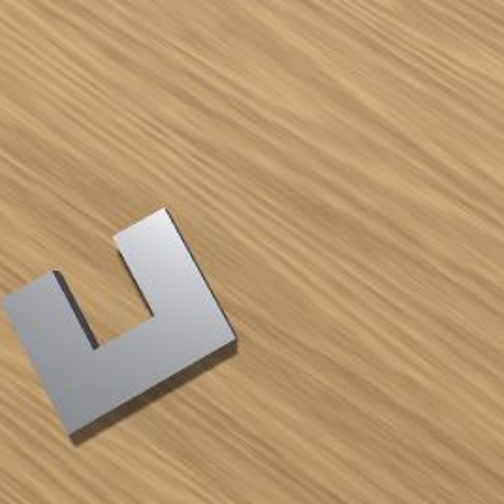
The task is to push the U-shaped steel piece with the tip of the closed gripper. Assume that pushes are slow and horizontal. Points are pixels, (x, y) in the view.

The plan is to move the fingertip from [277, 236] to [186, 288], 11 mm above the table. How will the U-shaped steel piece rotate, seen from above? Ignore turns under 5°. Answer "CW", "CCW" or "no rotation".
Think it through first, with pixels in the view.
In the view, it goes mostly left.
The center of mass is at [124, 326].
The push's line passes through the center of mass.
Pushing left, through the center of mass, slides it with almost no turn.
Answer: no rotation
